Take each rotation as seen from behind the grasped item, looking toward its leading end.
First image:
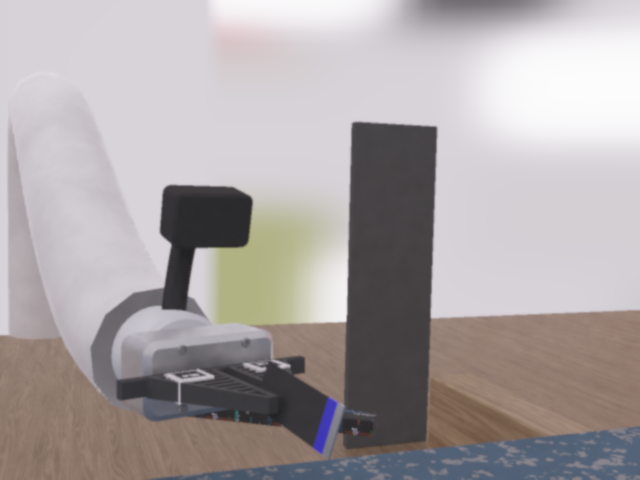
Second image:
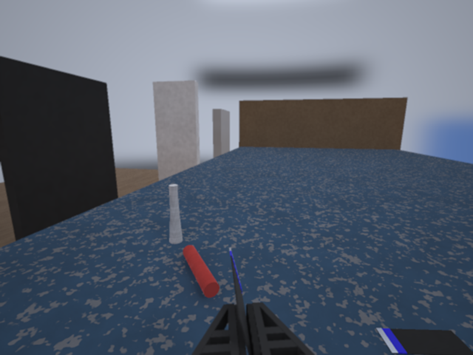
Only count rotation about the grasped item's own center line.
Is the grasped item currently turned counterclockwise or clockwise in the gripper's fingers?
counterclockwise

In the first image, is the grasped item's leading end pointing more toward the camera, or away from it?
toward

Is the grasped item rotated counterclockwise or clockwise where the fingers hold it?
counterclockwise
